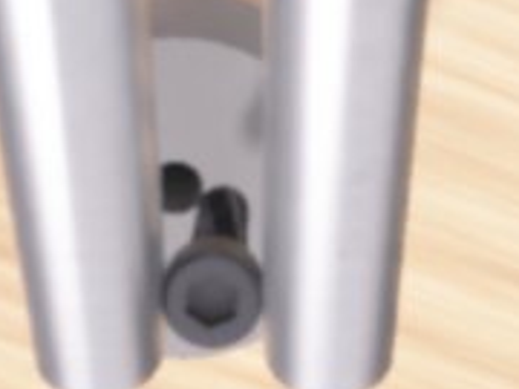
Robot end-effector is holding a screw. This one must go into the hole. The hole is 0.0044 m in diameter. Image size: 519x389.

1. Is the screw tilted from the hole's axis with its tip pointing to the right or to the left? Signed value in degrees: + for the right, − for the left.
1
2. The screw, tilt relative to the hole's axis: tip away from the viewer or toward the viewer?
Away
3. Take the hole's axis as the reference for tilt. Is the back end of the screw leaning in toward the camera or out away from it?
toward
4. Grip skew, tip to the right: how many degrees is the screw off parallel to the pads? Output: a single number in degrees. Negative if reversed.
0
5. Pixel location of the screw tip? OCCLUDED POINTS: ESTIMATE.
(223, 209)
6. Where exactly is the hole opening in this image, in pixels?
(175, 188)
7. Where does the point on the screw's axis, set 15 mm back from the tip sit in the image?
(217, 260)
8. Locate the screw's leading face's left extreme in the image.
(197, 205)
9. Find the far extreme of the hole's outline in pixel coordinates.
(172, 214)
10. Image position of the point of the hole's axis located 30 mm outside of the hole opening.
(147, 330)
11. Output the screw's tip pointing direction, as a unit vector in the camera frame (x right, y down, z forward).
[0.00, -0.26, 0.97]
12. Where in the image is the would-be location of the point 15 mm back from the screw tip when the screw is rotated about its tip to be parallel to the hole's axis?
(218, 275)
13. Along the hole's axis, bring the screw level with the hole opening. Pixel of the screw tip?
(224, 194)
